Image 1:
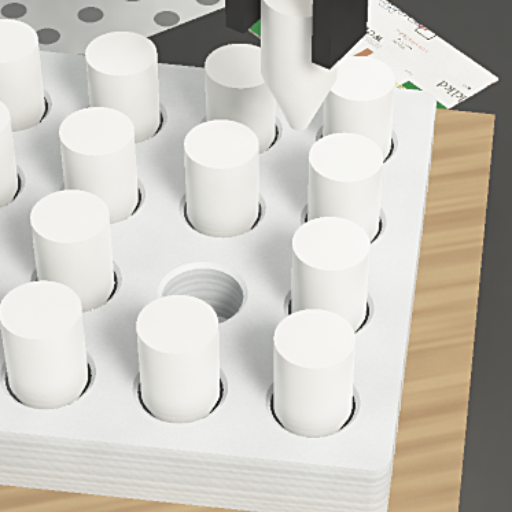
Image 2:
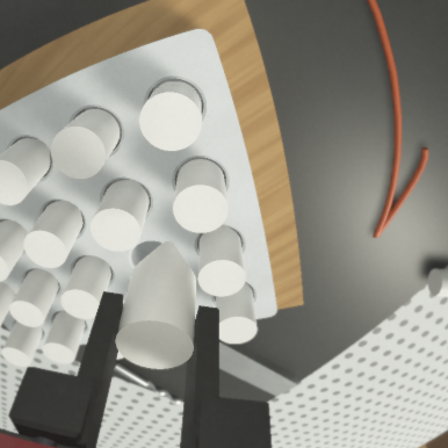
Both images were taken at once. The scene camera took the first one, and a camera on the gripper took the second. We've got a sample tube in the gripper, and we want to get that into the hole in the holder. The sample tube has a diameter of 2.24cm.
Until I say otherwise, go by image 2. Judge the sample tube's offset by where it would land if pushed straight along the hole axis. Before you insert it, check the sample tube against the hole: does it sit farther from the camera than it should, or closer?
Closer

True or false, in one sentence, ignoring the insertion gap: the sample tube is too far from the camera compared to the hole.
False, it is not too far from the camera.

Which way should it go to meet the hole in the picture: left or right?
Left
